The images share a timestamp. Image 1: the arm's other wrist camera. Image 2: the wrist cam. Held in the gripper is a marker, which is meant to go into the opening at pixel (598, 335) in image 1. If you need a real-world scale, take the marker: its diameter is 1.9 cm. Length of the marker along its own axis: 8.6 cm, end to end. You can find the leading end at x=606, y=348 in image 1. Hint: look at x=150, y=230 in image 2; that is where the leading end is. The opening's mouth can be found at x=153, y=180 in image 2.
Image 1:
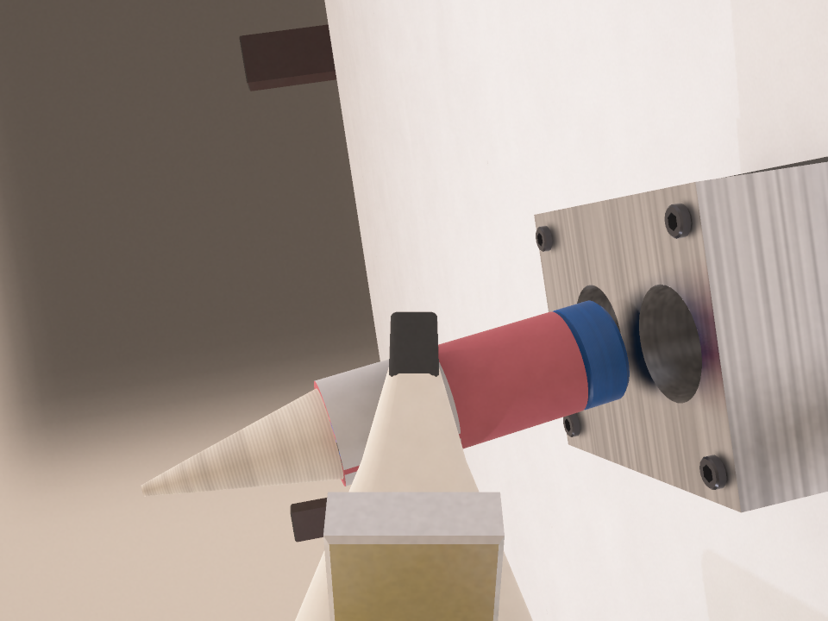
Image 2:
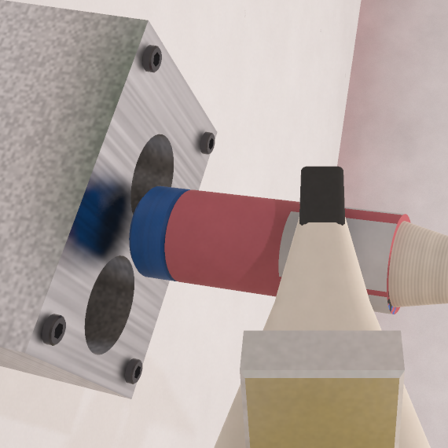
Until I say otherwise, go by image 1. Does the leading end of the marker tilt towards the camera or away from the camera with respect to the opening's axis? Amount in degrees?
3° towards

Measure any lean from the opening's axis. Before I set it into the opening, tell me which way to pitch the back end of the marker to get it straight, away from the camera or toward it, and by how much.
Toward the camera by 3°

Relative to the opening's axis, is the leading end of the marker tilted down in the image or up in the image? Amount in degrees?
6° up

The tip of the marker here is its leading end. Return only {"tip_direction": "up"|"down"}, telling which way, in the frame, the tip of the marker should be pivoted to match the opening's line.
{"tip_direction": "down"}

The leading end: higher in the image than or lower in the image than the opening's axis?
Lower

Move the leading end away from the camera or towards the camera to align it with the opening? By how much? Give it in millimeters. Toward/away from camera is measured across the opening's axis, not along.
11 mm away
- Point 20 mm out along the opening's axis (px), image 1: x=502, y=353
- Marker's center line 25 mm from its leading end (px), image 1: x=480, y=387
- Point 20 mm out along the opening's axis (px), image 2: x=240, y=197
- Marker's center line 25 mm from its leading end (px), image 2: x=261, y=245
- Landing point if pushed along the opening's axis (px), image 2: x=134, y=227
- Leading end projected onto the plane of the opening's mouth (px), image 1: x=625, y=345
